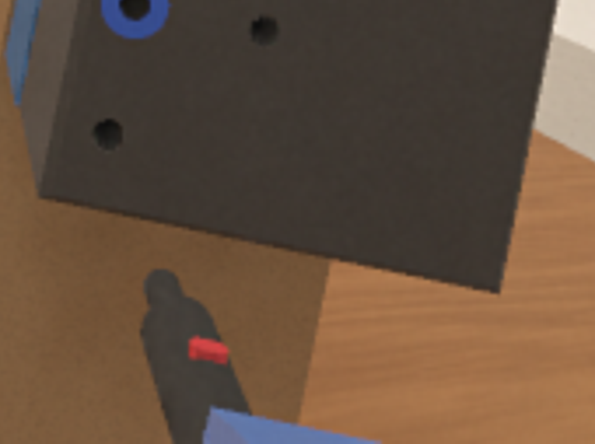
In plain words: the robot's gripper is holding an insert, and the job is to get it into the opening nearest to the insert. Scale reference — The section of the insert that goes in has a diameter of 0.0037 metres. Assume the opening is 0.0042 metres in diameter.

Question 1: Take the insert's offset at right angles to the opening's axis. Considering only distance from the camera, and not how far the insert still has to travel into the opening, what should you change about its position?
Move it farther from the camera
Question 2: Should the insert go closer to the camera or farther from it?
Farther
